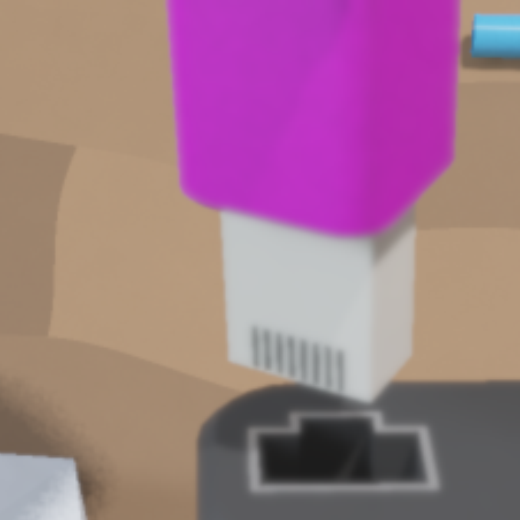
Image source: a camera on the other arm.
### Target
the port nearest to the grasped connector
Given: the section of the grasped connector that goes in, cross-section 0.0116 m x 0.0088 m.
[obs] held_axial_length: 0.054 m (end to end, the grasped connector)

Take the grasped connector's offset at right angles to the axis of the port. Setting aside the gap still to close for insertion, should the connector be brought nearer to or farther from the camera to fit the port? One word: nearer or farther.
nearer
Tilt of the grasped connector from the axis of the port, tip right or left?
Right
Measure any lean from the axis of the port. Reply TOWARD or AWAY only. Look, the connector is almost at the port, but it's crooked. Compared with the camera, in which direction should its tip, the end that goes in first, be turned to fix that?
TOWARD
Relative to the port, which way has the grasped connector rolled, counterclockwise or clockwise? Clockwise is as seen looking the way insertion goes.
Clockwise
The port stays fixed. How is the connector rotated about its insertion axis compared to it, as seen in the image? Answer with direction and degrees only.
clockwise 32 degrees
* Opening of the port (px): [340, 458]
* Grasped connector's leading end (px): [320, 360]
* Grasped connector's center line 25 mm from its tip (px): [315, 37]
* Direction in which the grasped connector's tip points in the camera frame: [0.07, 0.76, 0.65]
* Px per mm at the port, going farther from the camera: 7.2
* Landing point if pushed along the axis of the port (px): [317, 438]
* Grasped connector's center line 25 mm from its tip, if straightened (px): [332, 24]
